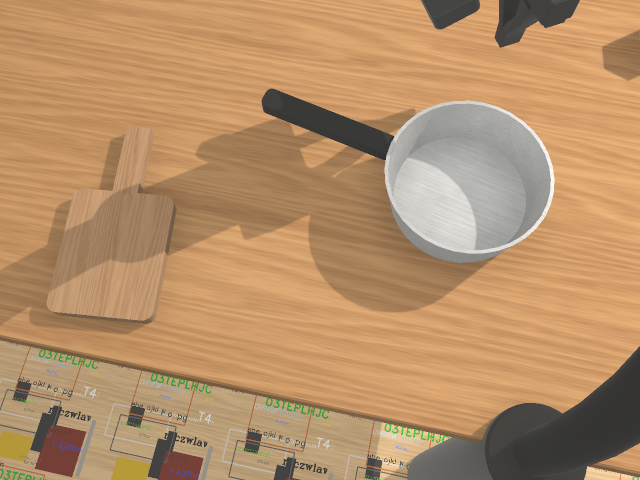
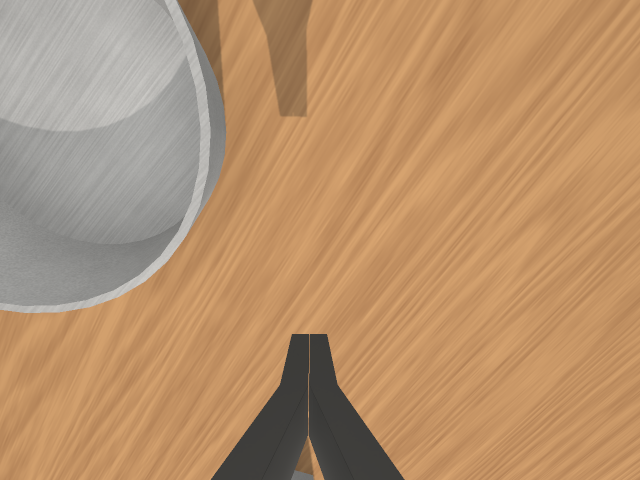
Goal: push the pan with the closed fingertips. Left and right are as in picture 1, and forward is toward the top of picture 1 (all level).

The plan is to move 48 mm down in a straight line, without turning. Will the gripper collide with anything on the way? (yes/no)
no
